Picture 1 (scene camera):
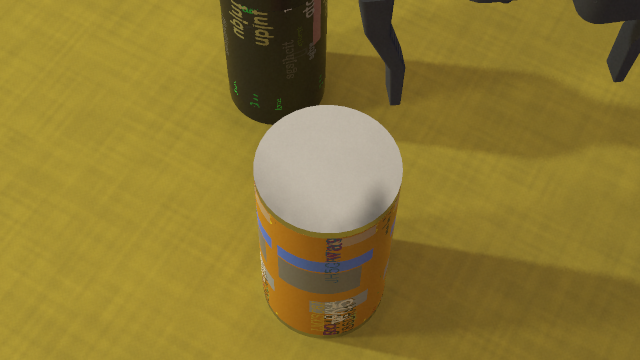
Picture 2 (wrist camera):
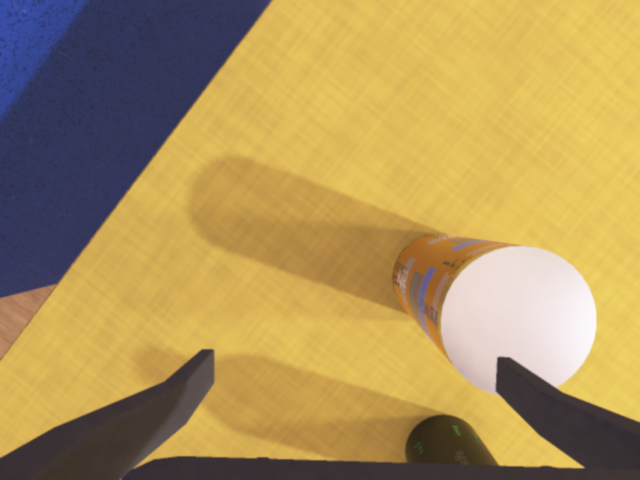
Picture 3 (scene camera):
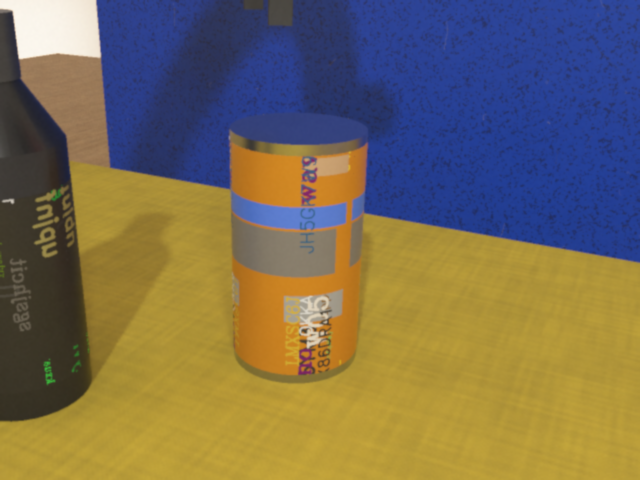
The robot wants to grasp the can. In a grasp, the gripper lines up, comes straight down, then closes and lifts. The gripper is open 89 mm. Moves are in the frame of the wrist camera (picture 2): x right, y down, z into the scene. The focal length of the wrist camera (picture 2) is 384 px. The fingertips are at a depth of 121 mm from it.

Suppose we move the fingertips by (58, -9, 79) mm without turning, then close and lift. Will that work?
No.

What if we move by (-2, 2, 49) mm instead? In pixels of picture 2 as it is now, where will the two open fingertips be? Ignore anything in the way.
(239, 334) and (440, 339)

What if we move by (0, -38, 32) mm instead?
(236, 246) and (459, 251)

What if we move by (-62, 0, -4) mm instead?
(11, 370) and (299, 378)

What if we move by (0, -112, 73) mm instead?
(253, 98) and (429, 101)
